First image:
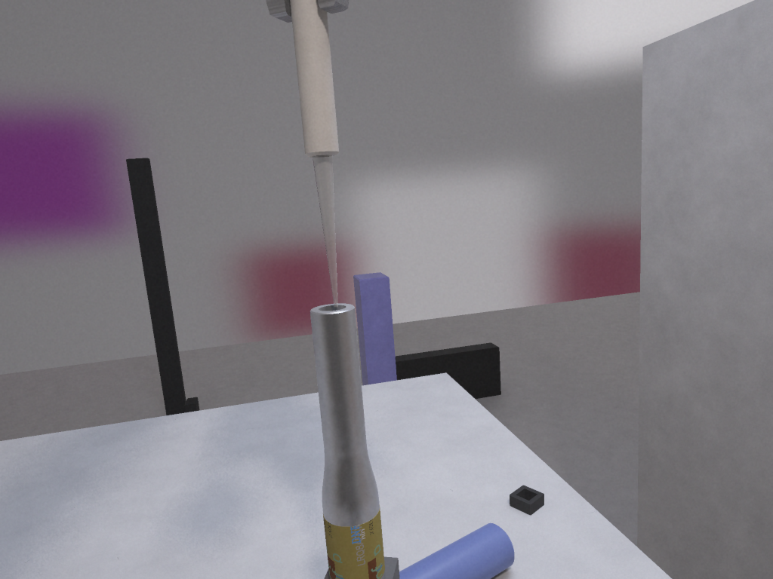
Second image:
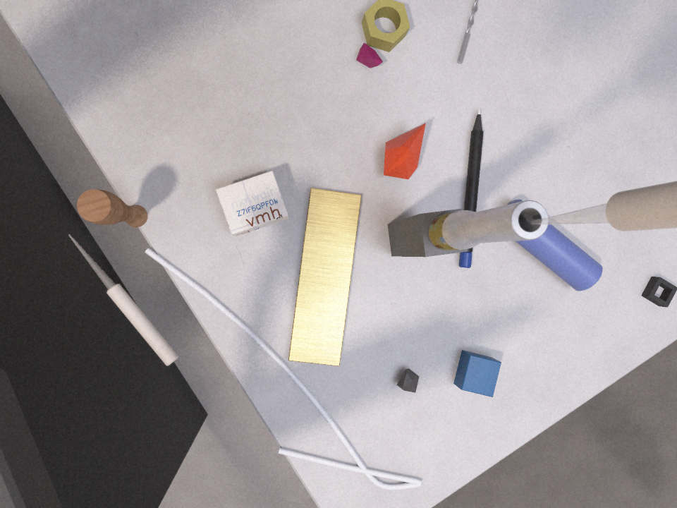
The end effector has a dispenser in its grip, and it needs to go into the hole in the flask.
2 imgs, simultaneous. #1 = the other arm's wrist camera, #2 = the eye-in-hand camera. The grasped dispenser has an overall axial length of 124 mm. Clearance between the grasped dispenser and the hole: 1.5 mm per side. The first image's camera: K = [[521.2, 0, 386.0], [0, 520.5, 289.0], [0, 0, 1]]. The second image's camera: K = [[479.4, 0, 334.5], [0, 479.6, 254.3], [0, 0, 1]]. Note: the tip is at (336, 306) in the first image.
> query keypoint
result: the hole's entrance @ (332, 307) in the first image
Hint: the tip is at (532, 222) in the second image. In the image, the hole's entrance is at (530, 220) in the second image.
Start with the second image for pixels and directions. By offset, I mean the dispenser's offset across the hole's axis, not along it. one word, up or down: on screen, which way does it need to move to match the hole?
up

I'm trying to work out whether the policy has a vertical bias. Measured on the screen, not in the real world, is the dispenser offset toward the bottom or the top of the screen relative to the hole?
Bottom

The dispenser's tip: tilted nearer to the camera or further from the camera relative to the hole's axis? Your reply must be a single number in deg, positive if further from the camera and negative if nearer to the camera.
0

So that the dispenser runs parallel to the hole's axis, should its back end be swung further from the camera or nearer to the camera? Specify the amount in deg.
0°

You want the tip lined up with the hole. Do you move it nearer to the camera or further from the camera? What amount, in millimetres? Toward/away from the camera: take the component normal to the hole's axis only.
nearer, 0.8 mm
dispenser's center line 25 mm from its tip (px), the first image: (329, 234)
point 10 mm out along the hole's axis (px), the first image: (329, 279)
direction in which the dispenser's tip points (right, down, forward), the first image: [0.07, 0.98, 0.18]
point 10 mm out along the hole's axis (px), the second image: (543, 218)
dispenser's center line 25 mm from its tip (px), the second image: (569, 218)
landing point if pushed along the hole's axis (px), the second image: (532, 222)
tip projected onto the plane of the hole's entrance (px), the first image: (336, 307)
